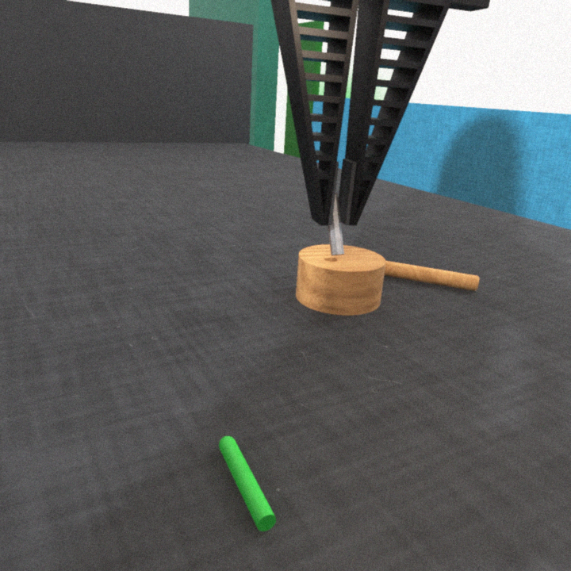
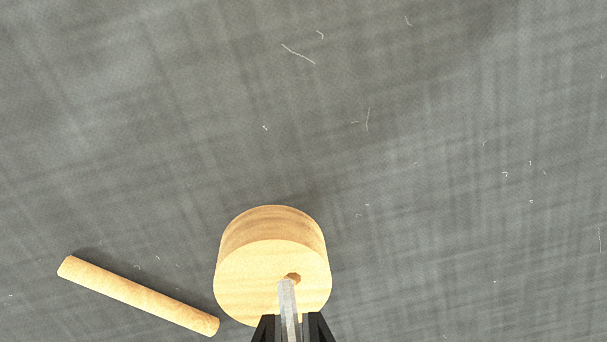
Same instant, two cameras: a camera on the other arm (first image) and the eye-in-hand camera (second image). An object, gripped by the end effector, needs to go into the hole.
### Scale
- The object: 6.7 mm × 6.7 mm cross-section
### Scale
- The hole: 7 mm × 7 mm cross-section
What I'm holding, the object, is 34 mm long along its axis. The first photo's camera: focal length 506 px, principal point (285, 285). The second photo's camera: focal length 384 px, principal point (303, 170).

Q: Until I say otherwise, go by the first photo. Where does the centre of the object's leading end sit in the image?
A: (337, 255)
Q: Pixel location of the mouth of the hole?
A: (330, 259)
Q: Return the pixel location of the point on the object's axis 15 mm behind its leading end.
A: (334, 227)
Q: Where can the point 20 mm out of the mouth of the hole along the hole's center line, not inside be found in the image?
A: (334, 224)
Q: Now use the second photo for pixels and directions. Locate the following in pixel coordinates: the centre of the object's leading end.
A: (284, 282)
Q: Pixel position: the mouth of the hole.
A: (292, 279)
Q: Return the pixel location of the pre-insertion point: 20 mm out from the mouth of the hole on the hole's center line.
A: (295, 318)
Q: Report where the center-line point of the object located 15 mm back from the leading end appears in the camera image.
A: (289, 319)
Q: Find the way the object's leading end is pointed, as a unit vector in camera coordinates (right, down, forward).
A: [-0.14, -0.75, 0.65]
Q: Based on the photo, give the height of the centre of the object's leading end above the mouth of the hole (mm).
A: 3
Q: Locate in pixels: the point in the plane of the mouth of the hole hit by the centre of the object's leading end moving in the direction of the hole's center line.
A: (284, 277)
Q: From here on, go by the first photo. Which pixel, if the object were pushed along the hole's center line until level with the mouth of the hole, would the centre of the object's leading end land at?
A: (337, 260)
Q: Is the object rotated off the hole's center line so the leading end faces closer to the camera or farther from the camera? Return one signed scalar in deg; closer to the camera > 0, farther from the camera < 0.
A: 18
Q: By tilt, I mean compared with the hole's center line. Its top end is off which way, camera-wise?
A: Away from the camera.
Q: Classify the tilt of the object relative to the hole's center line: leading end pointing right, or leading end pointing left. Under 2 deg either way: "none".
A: right
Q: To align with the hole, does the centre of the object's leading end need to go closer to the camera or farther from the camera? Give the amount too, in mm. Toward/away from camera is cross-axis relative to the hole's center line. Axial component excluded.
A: 0 mm
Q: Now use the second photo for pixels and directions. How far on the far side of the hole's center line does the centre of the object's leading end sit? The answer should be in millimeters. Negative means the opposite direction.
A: -2
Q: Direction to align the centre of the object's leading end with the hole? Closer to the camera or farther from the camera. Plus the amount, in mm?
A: 2 mm farther
